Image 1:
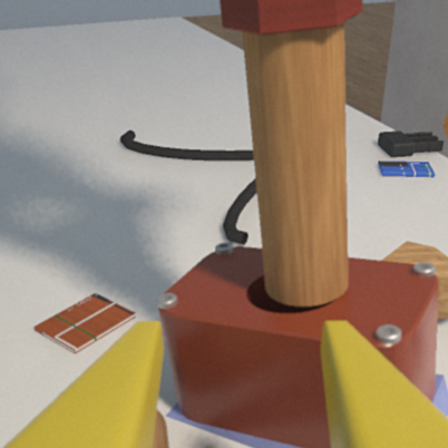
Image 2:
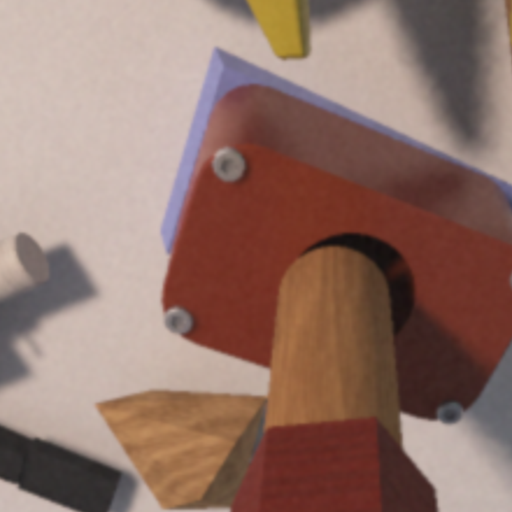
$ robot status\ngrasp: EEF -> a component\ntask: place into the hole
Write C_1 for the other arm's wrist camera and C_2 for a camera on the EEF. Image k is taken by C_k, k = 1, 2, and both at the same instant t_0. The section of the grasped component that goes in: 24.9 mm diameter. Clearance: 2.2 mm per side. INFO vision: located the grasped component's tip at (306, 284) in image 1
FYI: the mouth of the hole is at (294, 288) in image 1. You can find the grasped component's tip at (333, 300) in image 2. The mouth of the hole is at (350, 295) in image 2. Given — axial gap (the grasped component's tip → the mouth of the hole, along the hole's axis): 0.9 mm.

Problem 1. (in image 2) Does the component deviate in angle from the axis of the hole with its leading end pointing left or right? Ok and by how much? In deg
1° right
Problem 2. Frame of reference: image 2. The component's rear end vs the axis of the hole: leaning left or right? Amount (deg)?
1° left
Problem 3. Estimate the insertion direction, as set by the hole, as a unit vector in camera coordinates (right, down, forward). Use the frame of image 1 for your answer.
[0.12, 0.85, 0.51]
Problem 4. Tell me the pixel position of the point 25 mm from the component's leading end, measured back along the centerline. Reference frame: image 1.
(302, 207)
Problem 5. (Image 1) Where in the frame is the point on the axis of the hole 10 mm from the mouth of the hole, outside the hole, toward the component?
(291, 259)
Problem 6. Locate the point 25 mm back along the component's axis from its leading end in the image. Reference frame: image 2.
(333, 354)
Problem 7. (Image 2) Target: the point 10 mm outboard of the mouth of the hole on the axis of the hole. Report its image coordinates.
(352, 316)
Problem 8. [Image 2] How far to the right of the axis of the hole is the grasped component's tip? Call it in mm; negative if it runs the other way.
-3.8
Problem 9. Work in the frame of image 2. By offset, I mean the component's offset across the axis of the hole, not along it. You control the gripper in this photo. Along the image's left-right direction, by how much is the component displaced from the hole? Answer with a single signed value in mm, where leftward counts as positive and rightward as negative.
+3.8 mm
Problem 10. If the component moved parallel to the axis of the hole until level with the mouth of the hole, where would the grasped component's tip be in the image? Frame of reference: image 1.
(306, 287)
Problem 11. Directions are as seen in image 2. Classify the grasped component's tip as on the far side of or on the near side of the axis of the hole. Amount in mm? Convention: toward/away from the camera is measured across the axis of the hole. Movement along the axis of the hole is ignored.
0.5 mm to the far side
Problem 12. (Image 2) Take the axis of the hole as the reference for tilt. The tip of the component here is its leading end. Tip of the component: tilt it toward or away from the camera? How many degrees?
Toward, 2°
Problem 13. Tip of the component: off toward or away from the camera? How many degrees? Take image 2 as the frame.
Away, 2°
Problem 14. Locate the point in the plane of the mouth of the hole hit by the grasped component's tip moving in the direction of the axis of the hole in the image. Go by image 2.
(333, 298)
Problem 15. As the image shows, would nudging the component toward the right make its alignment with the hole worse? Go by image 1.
Yes
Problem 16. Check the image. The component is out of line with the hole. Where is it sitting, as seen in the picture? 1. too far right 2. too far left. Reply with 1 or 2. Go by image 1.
1
